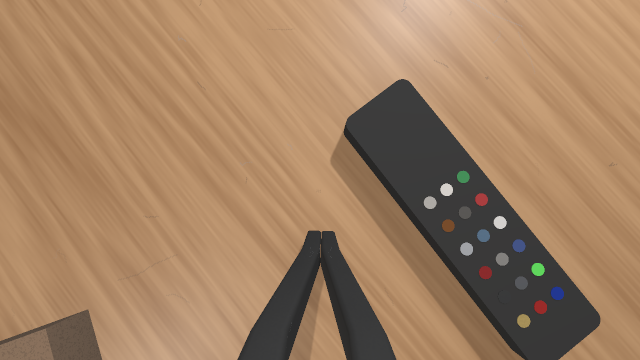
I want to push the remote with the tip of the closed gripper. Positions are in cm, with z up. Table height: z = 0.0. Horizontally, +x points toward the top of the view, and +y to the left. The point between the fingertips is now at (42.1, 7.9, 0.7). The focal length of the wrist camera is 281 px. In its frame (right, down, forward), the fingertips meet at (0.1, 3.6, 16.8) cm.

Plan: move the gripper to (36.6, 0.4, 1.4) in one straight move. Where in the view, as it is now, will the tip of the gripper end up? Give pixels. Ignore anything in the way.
(455, 342)

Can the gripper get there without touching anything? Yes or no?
Yes
